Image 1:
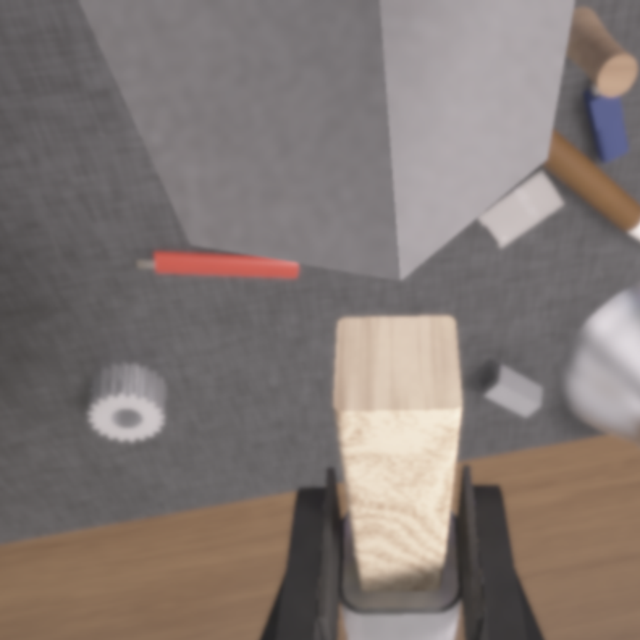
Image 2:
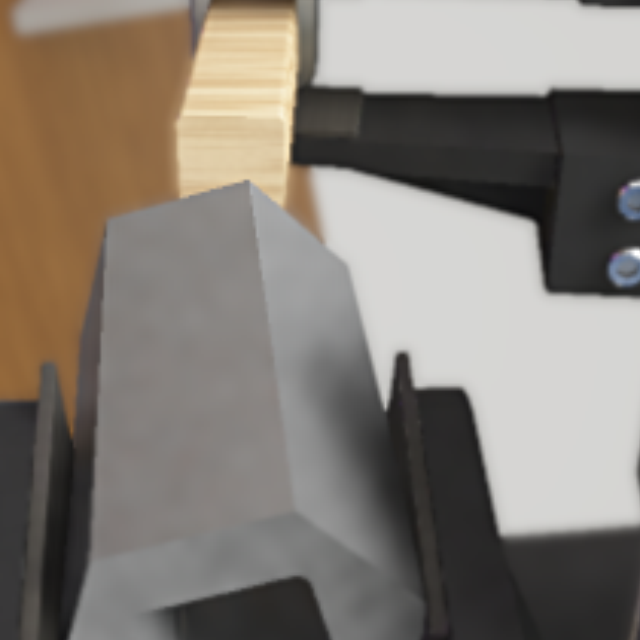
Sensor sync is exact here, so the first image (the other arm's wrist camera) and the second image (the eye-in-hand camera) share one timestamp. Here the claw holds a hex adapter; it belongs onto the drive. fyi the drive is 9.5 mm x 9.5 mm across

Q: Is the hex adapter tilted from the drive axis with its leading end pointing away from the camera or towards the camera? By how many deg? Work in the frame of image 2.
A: 1° towards

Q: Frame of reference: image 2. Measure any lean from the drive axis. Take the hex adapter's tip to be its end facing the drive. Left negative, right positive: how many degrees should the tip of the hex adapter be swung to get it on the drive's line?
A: 8°

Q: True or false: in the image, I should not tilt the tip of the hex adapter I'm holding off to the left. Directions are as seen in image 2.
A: True

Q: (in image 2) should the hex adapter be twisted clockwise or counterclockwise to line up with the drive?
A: clockwise

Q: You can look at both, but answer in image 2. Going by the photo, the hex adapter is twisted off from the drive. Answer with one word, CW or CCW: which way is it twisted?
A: CCW

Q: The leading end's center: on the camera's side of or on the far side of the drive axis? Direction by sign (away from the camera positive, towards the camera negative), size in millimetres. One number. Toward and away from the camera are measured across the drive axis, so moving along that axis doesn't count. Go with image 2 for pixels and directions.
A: 2.4

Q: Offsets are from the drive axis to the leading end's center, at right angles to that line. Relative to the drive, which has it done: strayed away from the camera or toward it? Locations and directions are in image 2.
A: away
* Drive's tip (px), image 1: (397, 361)
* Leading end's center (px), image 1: (348, 136)
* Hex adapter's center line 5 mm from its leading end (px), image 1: (336, 48)
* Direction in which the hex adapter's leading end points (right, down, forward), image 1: [0.05, 0.46, 0.89]
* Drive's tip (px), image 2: (231, 166)
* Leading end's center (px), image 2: (212, 298)
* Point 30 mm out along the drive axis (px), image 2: (198, 353)
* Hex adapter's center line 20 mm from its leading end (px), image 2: (226, 469)
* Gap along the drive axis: 18.6 mm
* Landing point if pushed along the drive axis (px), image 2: (230, 191)
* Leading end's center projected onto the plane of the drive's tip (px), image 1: (365, 360)

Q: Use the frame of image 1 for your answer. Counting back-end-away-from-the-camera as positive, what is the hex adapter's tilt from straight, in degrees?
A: -7 degrees

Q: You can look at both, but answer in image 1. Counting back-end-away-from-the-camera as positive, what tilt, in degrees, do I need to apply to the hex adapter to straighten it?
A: 7 degrees
